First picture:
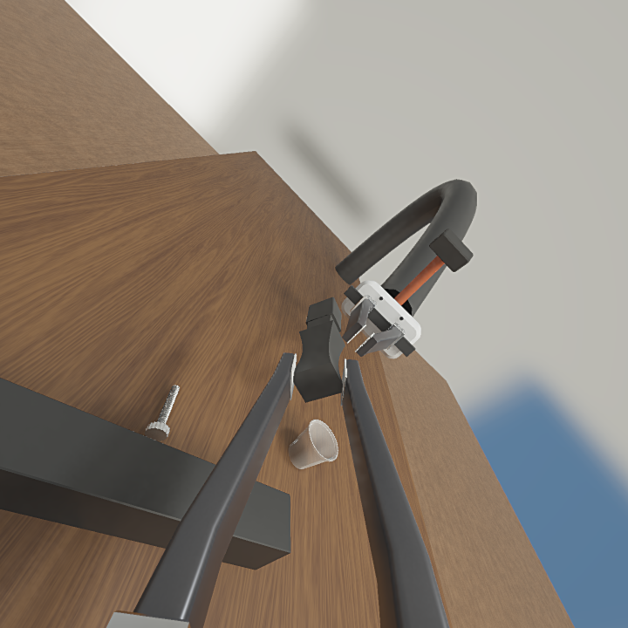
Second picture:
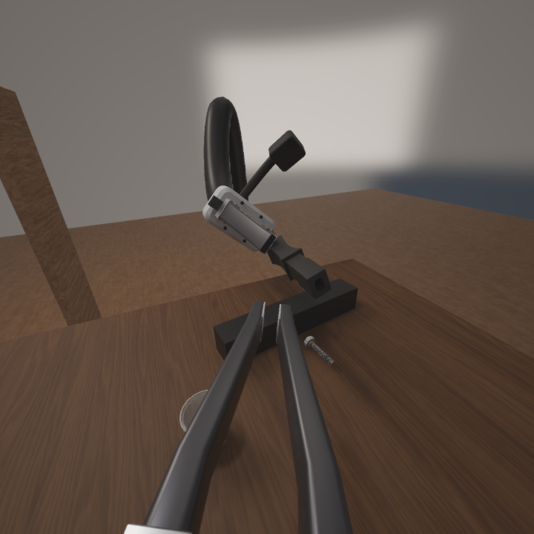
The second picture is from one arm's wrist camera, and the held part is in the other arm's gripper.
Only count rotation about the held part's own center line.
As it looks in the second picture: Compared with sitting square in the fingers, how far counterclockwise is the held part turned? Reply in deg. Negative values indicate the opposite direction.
-28
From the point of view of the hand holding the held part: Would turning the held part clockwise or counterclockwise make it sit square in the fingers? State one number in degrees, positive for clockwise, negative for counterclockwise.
28
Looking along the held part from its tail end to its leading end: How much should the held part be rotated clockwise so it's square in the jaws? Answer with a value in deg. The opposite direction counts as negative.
28
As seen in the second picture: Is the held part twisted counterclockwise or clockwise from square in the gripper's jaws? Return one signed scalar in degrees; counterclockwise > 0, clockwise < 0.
-28
